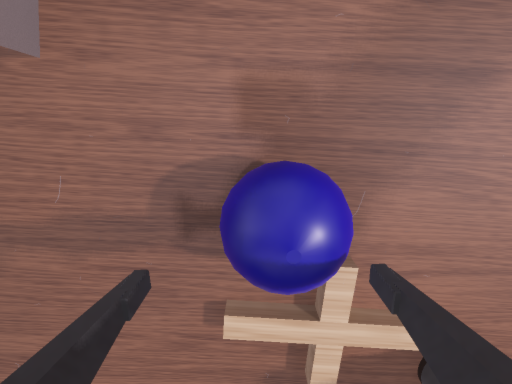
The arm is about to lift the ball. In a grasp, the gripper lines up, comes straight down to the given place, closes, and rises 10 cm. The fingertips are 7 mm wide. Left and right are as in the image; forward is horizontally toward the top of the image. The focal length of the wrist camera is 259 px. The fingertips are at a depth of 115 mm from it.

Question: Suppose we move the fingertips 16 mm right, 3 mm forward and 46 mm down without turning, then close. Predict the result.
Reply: It's held firmly, and lifts cleanly.

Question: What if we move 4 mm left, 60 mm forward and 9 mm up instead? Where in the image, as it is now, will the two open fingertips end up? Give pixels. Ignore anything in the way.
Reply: (112, 142) and (388, 134)

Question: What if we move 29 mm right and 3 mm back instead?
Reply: (215, 285) and (433, 279)
